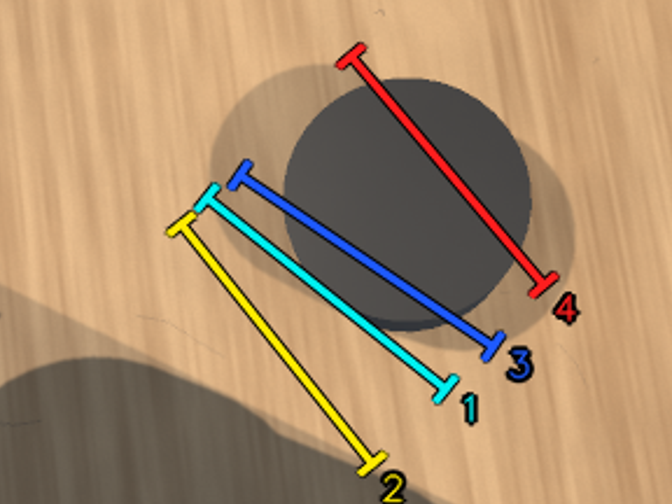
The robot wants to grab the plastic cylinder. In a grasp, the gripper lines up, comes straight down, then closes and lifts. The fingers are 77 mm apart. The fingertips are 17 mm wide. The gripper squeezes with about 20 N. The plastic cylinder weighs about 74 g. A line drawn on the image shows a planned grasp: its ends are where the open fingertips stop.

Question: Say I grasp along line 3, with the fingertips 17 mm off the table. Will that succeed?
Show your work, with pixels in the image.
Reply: Open fingertips: (239, 175) and (493, 346)
Way in: clear.
The fingers overlap it by 11 mm from their tips.
Width at the pads: 57 mm
Once gripped, the pads press on it about 15° from head-on.
Weight: about 74 g
Center of mass: (405, 208), 17 mm horizontally from the middle of where it's gripped
The pads can hold that.
Answer: Yes.
